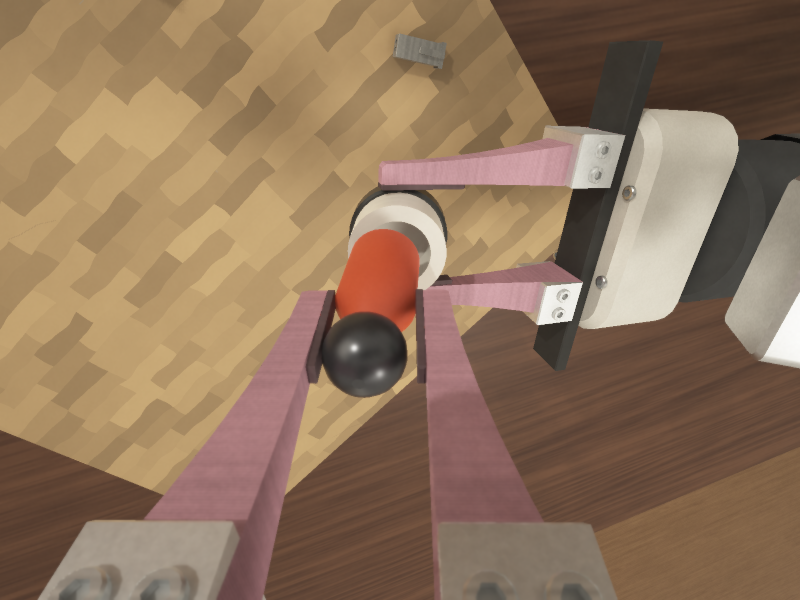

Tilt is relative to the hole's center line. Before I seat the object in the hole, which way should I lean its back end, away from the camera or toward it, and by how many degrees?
Toward the camera, by 6 degrees.
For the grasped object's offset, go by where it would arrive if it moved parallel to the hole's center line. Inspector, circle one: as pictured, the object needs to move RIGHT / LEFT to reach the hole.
Right
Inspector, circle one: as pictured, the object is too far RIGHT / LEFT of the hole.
Left
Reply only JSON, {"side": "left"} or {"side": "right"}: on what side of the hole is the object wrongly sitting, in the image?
{"side": "left"}
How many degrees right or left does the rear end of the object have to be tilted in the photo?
3° right.
